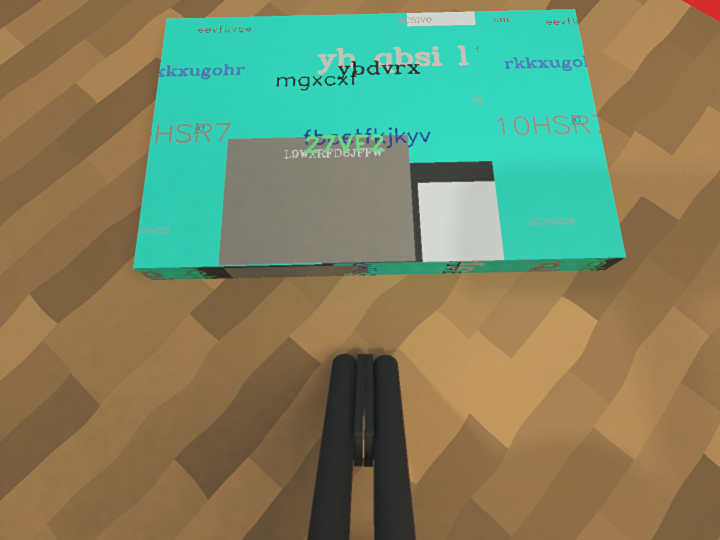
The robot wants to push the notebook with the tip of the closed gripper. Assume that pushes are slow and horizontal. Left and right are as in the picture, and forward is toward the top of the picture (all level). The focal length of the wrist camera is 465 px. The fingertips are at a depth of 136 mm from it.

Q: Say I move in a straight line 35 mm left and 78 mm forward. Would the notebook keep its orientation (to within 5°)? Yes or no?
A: No
